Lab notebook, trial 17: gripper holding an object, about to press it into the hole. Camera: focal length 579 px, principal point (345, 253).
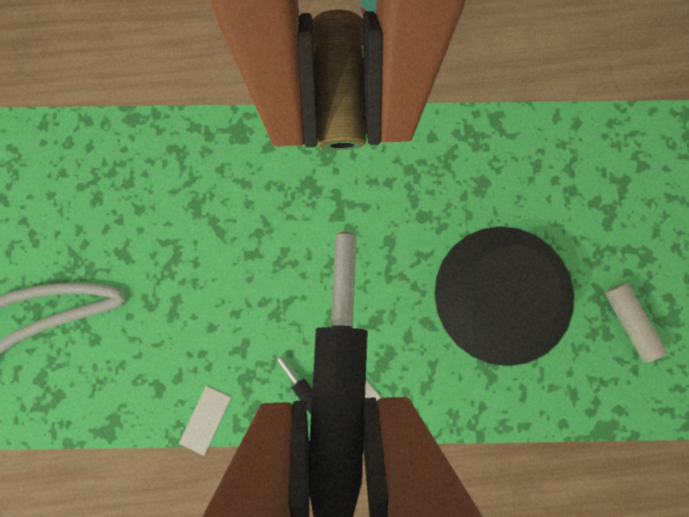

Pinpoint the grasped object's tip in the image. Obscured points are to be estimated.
(346, 233)
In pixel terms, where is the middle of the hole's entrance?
(342, 145)
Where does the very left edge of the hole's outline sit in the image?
(329, 145)
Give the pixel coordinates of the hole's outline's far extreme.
(342, 148)
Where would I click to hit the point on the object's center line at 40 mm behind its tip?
(335, 457)
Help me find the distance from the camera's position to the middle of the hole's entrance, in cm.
11.1 cm
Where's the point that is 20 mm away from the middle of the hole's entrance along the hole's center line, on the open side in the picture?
(346, 251)
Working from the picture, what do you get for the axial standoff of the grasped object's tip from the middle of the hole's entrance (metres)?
0.017 m
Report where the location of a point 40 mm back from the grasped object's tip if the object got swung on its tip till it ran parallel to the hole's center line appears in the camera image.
(355, 448)
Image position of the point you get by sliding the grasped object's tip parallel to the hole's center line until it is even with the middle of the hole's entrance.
(342, 145)
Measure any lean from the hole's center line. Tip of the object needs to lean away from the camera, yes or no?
No
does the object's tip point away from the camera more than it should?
yes
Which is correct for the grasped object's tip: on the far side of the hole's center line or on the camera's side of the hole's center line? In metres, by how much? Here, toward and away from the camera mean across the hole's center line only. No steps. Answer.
0.000 m
